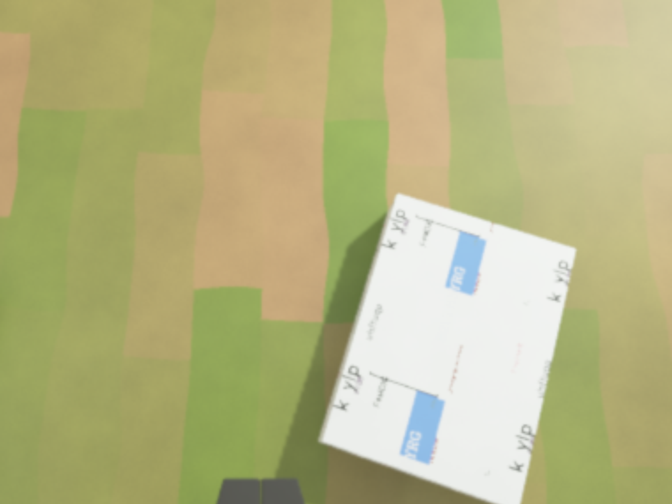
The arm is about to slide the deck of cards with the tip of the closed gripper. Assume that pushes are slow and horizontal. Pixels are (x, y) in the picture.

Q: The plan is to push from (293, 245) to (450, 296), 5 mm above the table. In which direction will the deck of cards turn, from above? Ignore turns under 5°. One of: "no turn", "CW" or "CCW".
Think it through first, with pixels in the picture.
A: In the picture, it goes mostly right.
The center of mass is at (446, 345).
The push's line passes above the center of mass.
Pushing right, above the center of mass, turns it clockwise.
Answer: CW
